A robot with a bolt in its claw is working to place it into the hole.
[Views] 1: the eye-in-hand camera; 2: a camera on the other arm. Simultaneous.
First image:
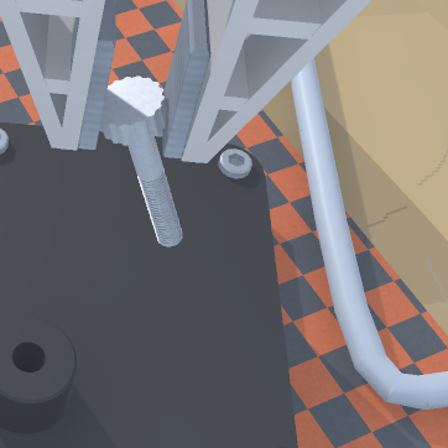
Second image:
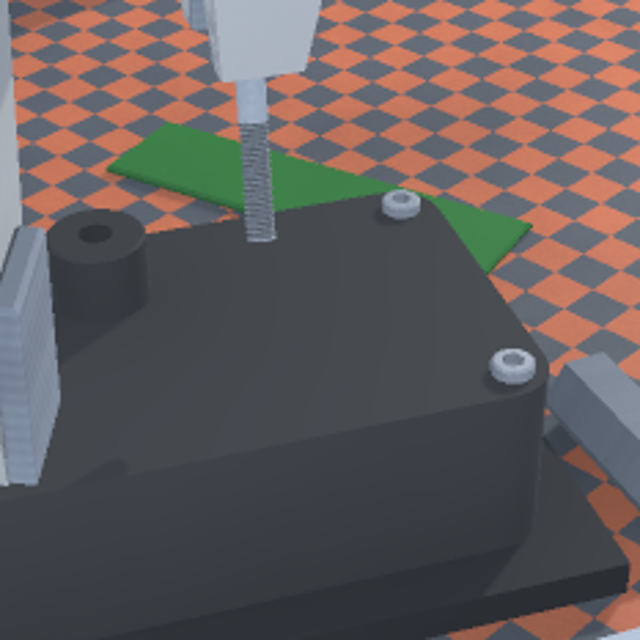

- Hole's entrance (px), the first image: [28, 357]
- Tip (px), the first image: [170, 237]
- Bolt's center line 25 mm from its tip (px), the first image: [135, 123]
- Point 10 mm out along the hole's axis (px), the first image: [34, 321]
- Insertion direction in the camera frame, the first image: [-0.04, 0.67, 0.74]
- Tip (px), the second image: [261, 238]
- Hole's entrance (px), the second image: [95, 233]
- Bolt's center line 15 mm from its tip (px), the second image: [253, 123]
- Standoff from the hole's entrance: 0.0071 m
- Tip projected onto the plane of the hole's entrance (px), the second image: [263, 284]
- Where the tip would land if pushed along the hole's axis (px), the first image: [162, 263]
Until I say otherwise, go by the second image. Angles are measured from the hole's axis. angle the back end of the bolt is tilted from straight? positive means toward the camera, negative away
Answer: -21°
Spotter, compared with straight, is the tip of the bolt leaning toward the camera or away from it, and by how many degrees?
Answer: Toward the camera, 21°
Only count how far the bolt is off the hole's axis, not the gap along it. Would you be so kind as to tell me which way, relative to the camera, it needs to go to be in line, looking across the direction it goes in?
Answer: Away from the camera
